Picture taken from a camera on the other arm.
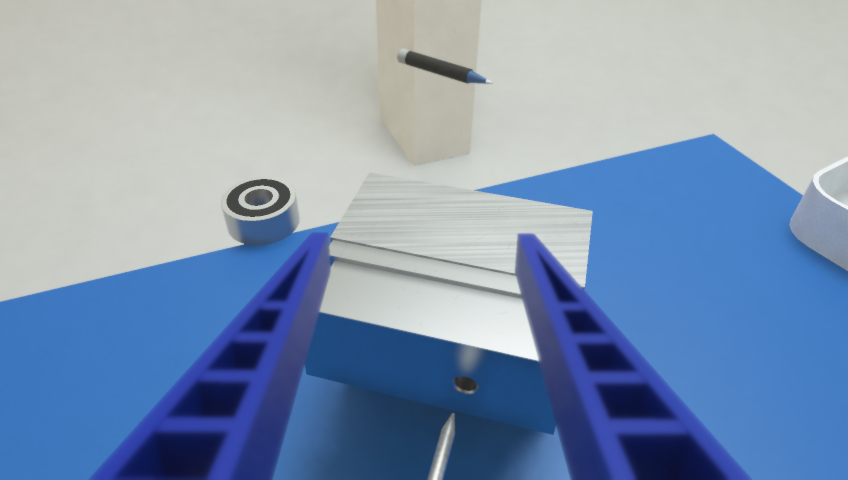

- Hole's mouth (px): (465, 385)
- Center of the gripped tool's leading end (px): (453, 413)
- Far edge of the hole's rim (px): (463, 391)
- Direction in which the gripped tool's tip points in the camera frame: [0.27, -0.63, 0.73]
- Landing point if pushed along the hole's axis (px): (459, 392)
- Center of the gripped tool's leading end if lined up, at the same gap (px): (459, 406)
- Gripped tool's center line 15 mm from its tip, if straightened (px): (441, 457)
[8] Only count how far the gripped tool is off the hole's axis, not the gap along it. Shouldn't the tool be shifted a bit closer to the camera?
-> Yes
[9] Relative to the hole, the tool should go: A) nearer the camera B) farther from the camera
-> A
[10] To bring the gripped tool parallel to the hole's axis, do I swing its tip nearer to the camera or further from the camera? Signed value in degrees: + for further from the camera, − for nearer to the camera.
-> 0.0
